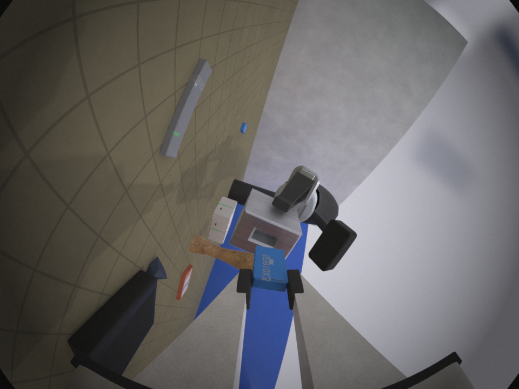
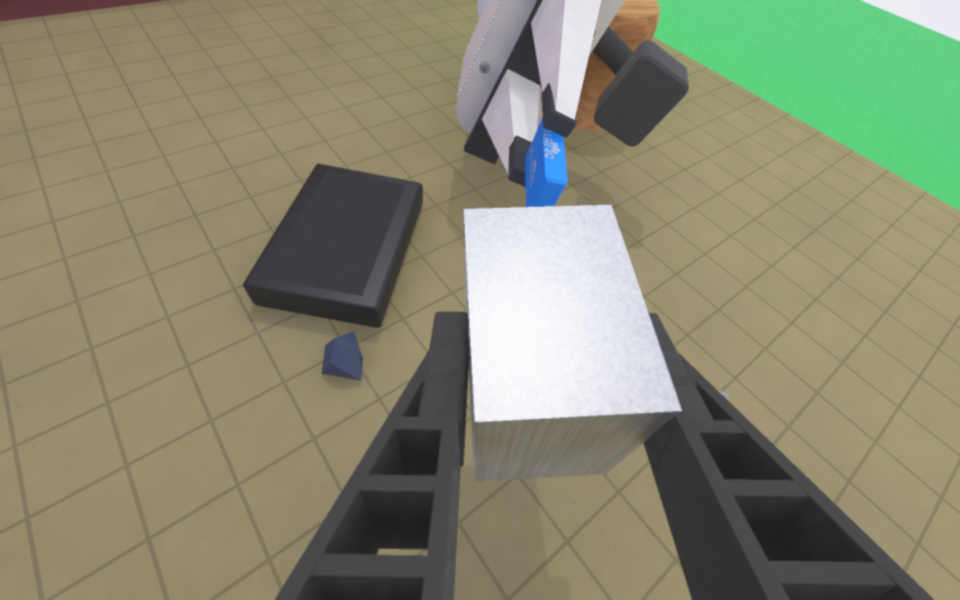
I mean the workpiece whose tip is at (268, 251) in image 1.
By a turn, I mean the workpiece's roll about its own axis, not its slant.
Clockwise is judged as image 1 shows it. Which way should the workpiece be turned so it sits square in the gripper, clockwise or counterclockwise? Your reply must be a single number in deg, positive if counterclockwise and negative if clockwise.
10
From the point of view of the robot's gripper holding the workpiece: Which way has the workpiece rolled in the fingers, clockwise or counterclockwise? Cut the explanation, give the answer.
clockwise
